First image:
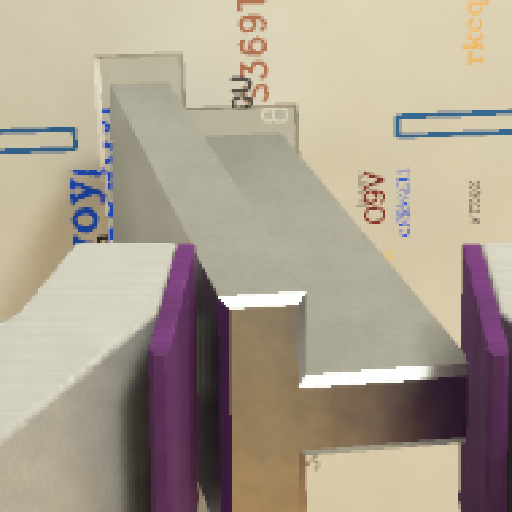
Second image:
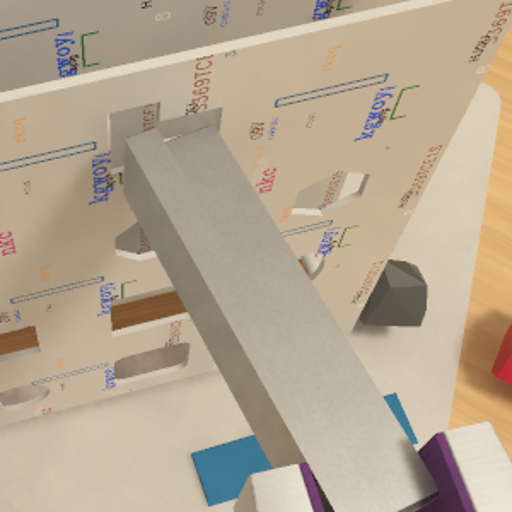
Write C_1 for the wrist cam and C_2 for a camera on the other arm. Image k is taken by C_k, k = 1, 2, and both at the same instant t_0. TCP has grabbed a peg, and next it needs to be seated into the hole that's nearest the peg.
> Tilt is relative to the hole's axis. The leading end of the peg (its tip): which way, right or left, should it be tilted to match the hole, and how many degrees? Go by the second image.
Right, 10°
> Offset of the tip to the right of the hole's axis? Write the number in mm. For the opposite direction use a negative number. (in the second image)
-1
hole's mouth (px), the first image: (199, 150)
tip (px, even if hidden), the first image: (196, 162)
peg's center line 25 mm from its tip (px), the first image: (227, 214)
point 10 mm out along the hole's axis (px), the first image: (197, 169)
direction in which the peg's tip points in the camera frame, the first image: [-0.21, -0.19, 0.96]
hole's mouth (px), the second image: (165, 134)
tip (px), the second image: (167, 147)
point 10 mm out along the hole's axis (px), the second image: (178, 172)
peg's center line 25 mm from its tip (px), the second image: (220, 239)
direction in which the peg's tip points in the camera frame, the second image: [-0.42, -0.80, 0.43]
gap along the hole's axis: 3 mm
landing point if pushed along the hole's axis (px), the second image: (163, 137)
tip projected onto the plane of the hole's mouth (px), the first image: (196, 156)
